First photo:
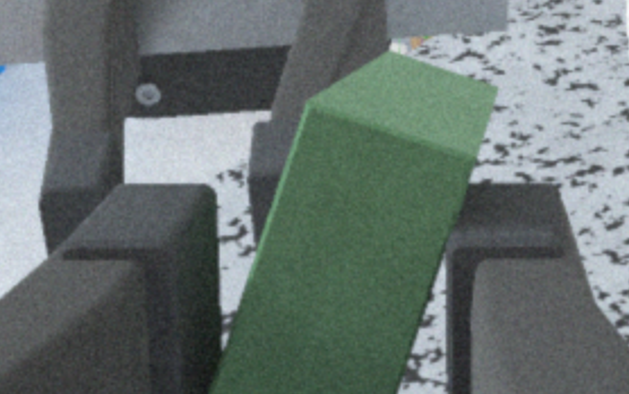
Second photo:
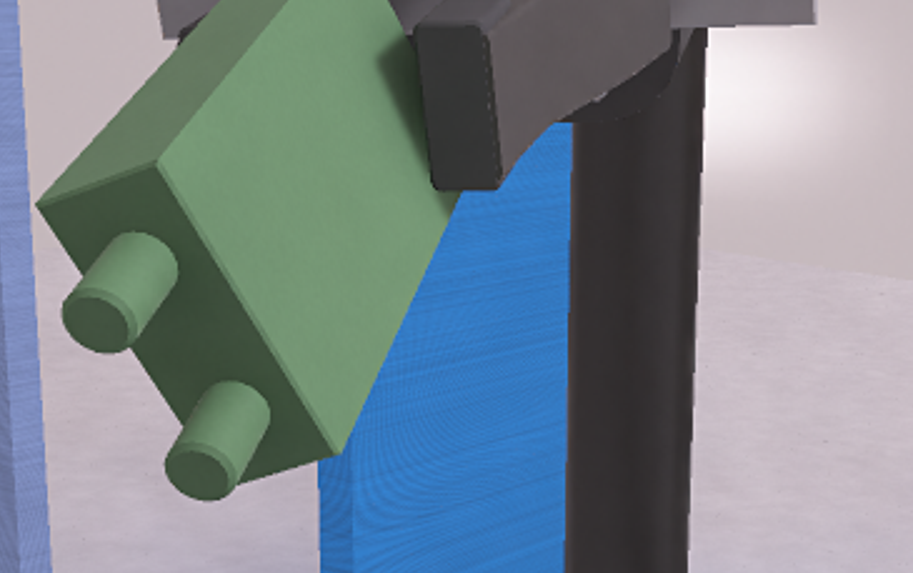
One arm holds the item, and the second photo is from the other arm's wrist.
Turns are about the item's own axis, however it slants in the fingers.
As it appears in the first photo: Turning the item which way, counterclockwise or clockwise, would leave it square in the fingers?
counterclockwise
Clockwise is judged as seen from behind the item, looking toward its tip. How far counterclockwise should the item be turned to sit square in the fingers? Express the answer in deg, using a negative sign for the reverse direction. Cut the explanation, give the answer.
19
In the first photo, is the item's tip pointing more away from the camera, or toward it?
away
